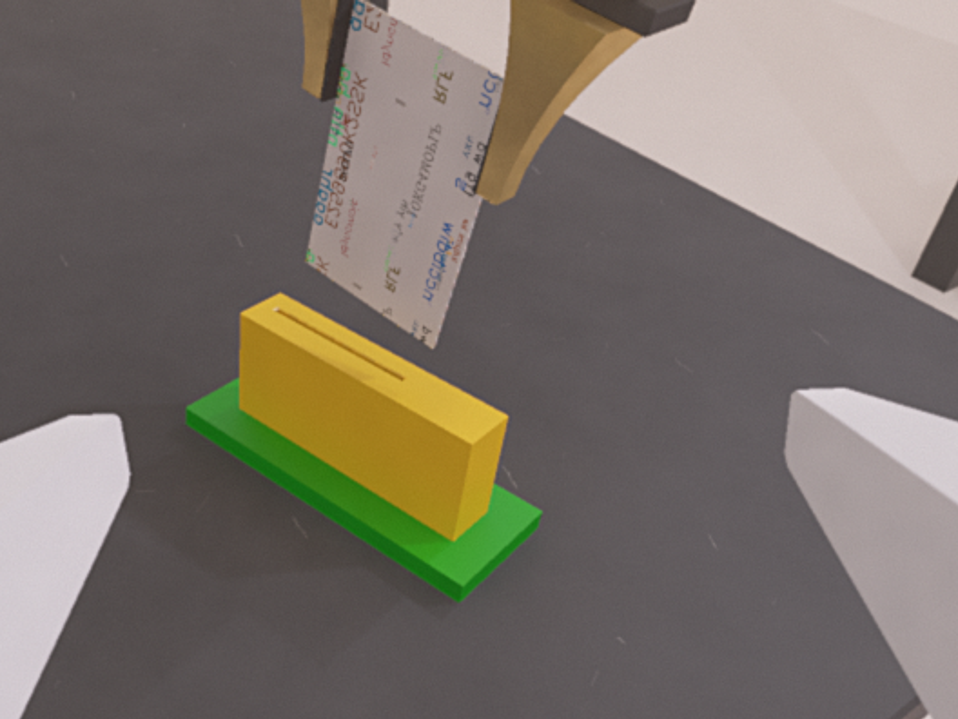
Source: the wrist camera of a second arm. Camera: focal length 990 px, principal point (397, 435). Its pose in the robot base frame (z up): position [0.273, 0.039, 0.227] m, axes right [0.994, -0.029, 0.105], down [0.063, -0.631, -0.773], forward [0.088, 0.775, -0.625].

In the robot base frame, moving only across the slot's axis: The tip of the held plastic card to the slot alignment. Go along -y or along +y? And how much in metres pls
-y, 0.0015 m

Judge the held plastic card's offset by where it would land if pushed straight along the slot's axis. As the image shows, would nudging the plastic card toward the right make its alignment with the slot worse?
Yes

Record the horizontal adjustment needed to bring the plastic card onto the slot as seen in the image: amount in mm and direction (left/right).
8.6 mm left

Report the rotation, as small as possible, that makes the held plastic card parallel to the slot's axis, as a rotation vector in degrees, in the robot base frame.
[-5, -6, 0]

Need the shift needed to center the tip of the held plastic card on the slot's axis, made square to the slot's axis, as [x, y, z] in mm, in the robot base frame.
[-8.7, -1.5, 0.0]

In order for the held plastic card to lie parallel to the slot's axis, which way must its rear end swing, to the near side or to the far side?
far side

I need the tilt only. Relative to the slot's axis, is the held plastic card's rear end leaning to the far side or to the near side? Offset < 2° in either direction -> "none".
near side

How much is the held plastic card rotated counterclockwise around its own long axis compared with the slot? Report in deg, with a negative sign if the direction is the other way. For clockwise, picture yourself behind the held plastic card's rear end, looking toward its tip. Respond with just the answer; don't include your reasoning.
0

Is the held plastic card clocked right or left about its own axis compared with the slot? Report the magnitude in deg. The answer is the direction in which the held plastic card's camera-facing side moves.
0°

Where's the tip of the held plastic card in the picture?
(368, 303)

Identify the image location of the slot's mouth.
(337, 342)

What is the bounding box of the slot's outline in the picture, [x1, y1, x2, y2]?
[275, 308, 403, 379]

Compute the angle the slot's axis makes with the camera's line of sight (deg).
56°

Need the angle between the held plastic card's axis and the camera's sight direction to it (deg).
55°

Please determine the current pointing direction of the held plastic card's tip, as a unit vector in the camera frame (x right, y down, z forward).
[-0.22, 0.71, 0.67]

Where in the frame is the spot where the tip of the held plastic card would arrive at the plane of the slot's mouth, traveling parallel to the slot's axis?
(364, 341)

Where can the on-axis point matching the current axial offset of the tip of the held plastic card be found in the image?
(340, 304)

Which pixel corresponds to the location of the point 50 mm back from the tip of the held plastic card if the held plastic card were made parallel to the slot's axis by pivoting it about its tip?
(383, 154)
